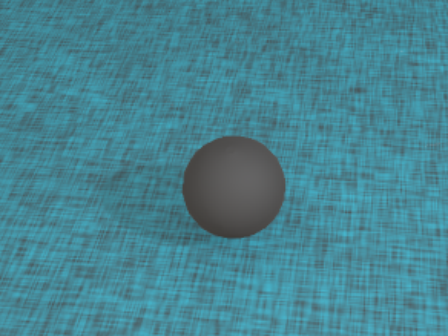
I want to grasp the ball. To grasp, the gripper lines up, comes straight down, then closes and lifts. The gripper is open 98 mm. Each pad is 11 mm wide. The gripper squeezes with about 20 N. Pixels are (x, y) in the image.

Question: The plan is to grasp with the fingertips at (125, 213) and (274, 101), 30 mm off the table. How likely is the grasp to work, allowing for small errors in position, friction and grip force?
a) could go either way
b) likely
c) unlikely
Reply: c
